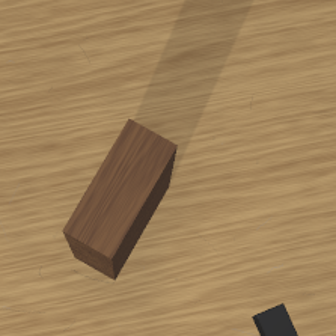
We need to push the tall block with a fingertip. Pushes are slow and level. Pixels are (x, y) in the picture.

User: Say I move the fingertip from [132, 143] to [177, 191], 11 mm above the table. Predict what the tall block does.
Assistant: It slides, and turns clockwise by about 15° (seen from above).
